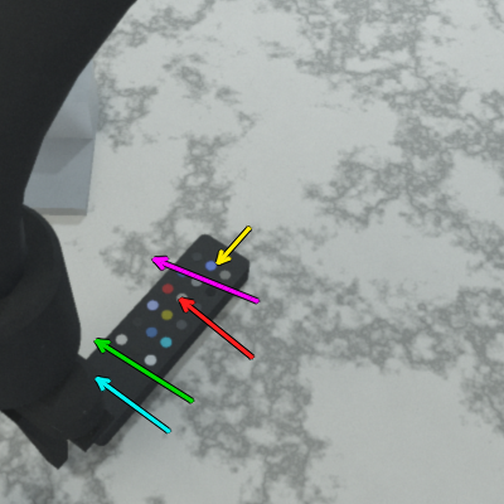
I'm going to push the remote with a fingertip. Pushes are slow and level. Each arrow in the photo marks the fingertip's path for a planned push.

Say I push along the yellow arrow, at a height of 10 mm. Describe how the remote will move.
It slides along with almost no turn.
